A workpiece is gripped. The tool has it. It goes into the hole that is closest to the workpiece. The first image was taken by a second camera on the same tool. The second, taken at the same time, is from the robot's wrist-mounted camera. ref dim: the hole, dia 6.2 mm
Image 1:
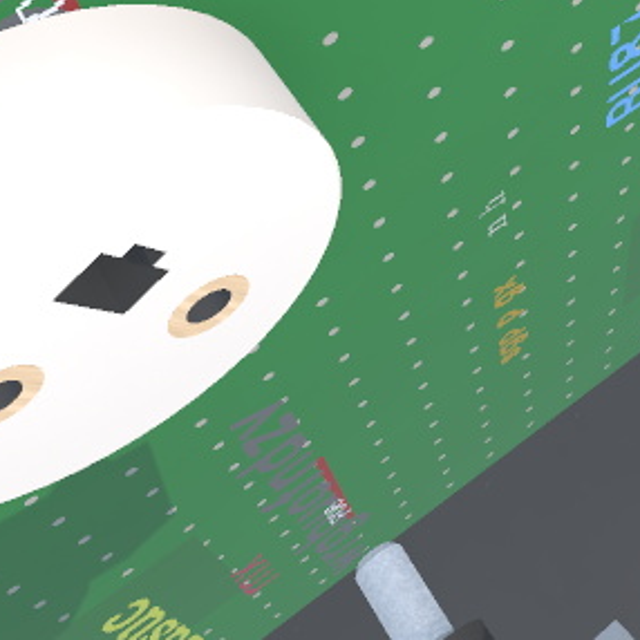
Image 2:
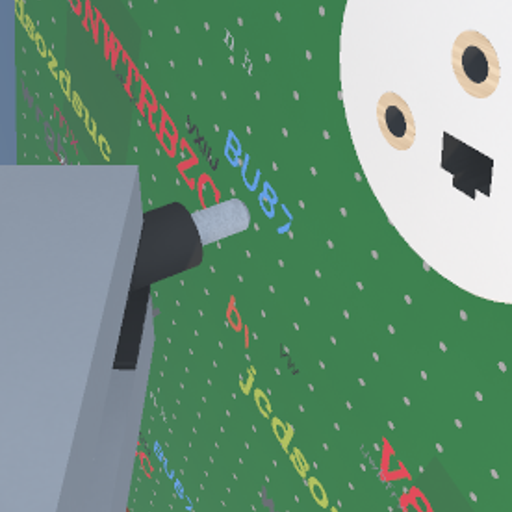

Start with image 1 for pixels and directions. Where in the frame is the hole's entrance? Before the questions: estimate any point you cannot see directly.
(208, 306)
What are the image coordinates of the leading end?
(373, 554)
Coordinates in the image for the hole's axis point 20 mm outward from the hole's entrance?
(293, 445)
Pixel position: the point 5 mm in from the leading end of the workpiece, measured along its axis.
(401, 599)
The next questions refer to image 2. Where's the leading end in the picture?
(243, 212)
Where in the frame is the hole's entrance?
(395, 121)
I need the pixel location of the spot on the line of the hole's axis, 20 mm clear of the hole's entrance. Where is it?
(305, 153)
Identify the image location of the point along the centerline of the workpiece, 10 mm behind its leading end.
(191, 231)
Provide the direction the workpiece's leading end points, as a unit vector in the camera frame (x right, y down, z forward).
[0.84, -0.32, 0.44]
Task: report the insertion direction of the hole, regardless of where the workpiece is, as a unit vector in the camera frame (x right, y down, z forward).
[0.84, -0.32, 0.44]
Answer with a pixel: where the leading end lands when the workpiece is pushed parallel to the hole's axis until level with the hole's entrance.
(412, 149)
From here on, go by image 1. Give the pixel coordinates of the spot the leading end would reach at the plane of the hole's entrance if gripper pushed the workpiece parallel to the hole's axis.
(206, 280)
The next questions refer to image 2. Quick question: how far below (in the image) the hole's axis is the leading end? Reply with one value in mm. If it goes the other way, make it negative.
5.8
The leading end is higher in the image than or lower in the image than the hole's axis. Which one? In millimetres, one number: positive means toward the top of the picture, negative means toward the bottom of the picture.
-5.8
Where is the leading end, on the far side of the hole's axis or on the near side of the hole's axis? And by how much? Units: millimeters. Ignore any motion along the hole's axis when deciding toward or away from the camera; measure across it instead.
2.1 mm to the near side
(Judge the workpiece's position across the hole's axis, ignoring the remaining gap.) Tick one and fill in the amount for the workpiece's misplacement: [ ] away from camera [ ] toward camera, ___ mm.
Toward camera, 2.1 mm
